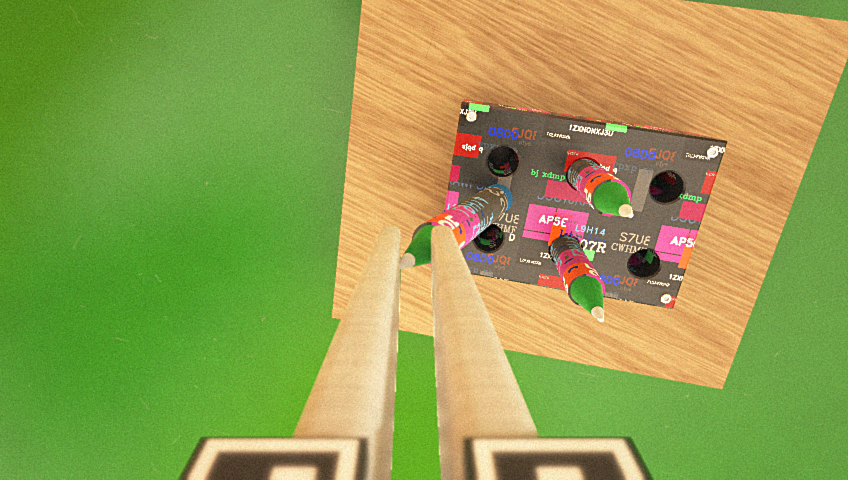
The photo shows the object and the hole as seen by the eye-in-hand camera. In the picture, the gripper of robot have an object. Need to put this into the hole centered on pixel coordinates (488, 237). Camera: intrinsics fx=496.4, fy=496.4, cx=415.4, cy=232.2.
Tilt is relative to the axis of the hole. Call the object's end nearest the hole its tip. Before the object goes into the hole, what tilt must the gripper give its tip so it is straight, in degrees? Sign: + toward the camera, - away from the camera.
+5°
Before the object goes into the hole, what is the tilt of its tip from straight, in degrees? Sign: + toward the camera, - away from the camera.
-5°
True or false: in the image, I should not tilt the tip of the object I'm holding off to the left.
False
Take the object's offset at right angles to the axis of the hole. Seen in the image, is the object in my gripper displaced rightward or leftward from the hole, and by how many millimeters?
Rightward, 6 mm
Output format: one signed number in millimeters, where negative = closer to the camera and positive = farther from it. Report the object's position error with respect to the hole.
-19
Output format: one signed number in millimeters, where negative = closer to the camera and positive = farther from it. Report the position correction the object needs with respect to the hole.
19
